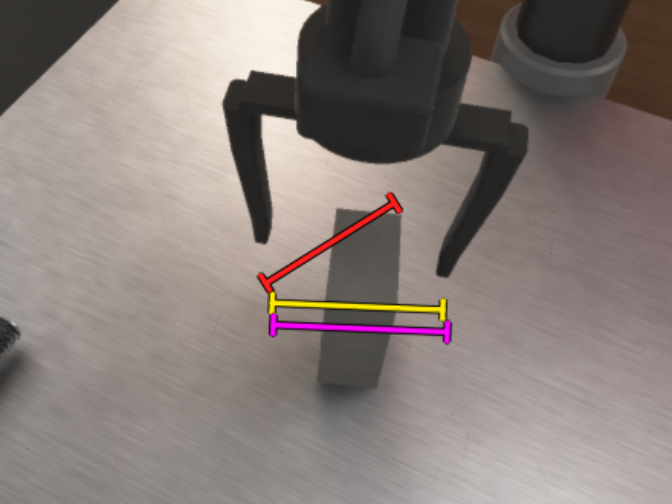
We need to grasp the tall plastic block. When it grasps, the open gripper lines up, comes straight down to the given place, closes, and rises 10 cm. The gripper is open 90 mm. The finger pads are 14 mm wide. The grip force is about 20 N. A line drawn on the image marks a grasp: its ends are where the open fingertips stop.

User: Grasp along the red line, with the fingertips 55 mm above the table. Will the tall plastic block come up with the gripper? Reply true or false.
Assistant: false
